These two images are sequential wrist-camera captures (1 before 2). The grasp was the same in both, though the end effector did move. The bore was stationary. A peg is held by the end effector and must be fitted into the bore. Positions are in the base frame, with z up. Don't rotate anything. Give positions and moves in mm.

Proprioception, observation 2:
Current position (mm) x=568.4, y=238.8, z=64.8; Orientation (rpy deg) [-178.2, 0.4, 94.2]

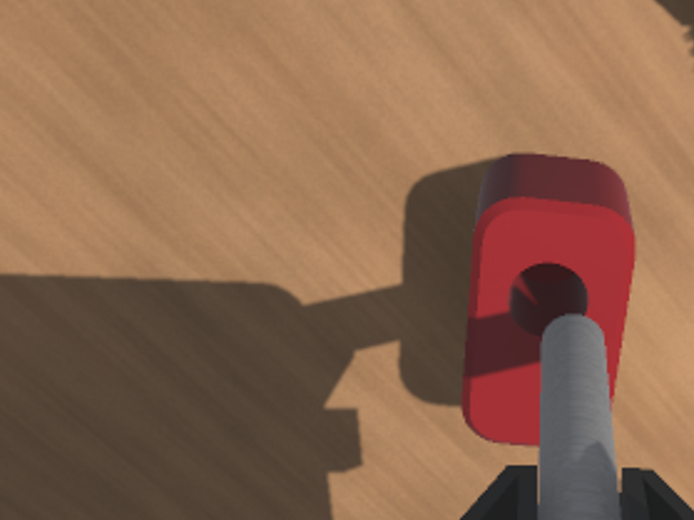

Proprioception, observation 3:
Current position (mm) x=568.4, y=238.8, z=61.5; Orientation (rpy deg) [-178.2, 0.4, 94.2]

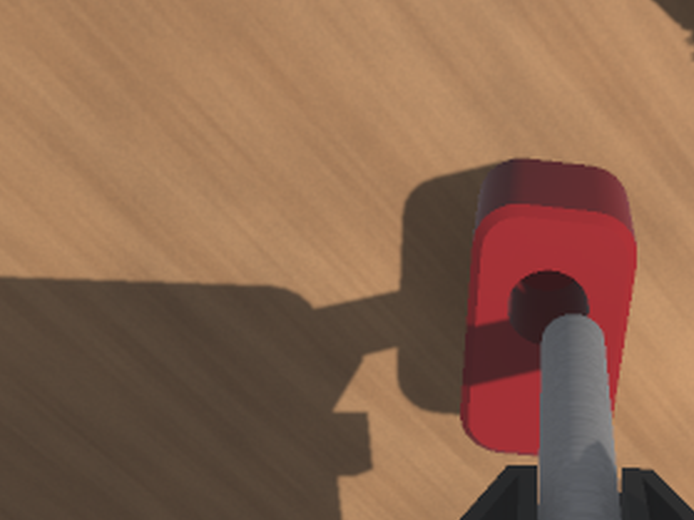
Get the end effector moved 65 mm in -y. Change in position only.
x=0.0, y=-65.0, z=0.0
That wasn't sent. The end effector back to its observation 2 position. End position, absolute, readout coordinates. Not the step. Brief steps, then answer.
Now at x=568.4, y=238.8, z=61.5
Move by x=0.0, y=0.0, z=3.3
x: 568.4 + 0.0 = 568.4
y: 238.8 + 0.0 = 238.8
z: 61.5 + 3.3 = 64.8
Answer: x=568.4, y=238.8, z=64.8
